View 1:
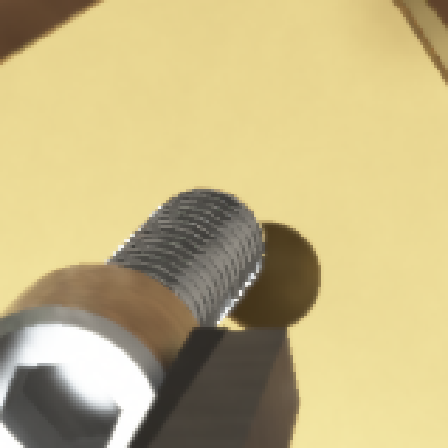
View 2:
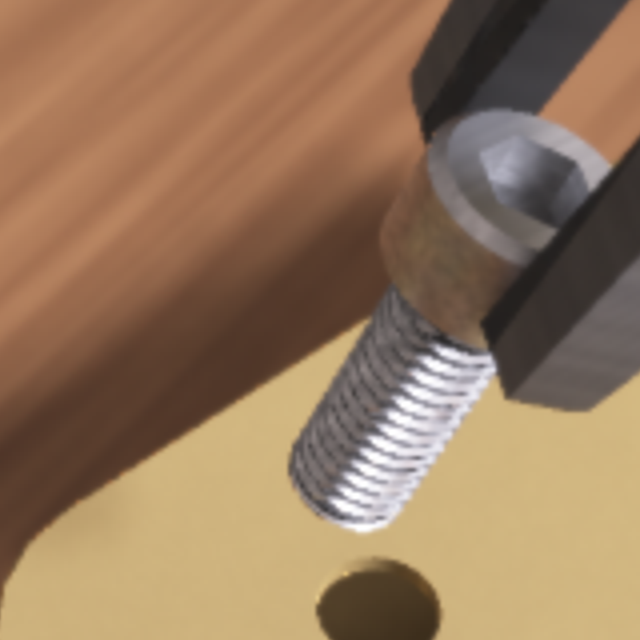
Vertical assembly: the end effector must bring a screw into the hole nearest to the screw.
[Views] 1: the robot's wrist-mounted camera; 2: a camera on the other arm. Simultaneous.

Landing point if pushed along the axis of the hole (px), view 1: [269, 231]
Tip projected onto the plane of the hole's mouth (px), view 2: [327, 609]
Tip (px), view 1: [209, 238]
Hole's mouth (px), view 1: [265, 276]

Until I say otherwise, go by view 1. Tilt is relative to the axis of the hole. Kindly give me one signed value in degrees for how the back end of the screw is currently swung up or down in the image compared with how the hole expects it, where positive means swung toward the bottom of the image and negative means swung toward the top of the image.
+17.8°

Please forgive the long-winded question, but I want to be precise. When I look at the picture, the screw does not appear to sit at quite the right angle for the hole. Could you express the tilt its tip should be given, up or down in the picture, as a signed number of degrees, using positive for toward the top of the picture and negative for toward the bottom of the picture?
-17.8°
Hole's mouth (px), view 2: [378, 609]
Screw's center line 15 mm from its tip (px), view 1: [138, 322]
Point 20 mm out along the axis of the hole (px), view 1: [181, 293]
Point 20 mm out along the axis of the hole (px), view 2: [405, 433]
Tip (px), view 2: [343, 482]

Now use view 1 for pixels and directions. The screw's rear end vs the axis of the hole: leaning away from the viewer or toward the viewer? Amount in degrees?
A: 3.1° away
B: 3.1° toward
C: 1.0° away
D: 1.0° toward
A

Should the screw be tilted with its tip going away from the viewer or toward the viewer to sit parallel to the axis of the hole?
Away

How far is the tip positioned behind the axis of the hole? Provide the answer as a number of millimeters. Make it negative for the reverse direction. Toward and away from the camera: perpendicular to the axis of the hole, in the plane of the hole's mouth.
-1

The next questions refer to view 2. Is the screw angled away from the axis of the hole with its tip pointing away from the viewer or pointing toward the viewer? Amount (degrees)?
5.1° toward

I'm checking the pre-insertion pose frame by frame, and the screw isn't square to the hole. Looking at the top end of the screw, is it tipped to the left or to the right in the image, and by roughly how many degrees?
To the right, about 17.3°

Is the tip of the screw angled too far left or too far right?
Too far left
